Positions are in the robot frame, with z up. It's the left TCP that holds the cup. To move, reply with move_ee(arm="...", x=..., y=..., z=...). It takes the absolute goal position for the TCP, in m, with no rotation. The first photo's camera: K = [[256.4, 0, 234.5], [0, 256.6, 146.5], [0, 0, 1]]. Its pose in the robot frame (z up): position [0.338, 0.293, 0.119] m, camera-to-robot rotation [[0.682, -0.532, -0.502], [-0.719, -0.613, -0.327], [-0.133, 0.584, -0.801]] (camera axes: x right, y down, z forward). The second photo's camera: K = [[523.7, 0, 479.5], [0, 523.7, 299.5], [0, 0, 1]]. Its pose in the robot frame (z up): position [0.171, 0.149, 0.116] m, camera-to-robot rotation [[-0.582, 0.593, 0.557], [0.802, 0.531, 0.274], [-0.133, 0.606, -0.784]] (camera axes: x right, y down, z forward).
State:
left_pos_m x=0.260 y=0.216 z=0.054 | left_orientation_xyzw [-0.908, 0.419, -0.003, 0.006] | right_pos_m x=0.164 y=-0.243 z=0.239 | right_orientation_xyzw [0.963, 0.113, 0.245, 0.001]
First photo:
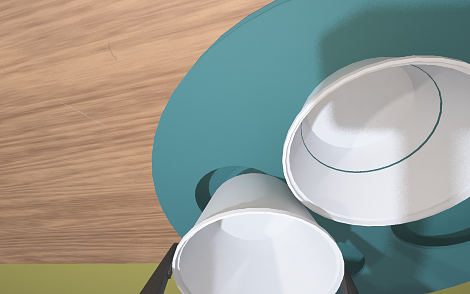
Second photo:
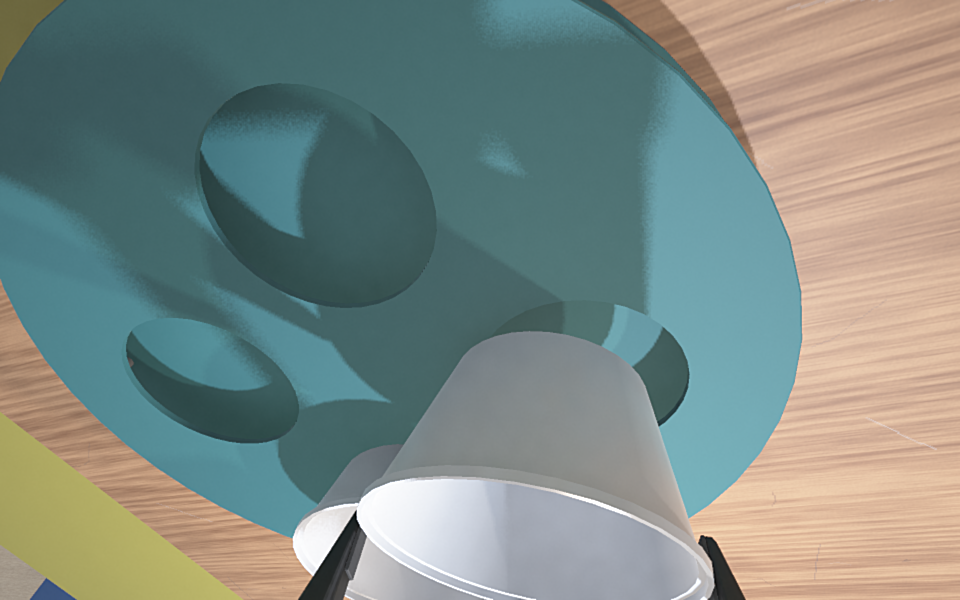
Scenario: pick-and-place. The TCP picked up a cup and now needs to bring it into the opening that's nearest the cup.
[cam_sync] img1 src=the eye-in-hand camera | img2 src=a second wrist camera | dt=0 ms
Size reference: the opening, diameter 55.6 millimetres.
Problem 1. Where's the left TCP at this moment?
x=0.260 y=0.216 z=0.054
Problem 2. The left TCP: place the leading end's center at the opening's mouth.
move_ee(arm="left", x=0.255, y=0.222, z=0.050)
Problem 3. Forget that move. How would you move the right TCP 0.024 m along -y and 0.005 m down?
move_ee(arm="right", x=0.164, y=-0.267, z=0.234)
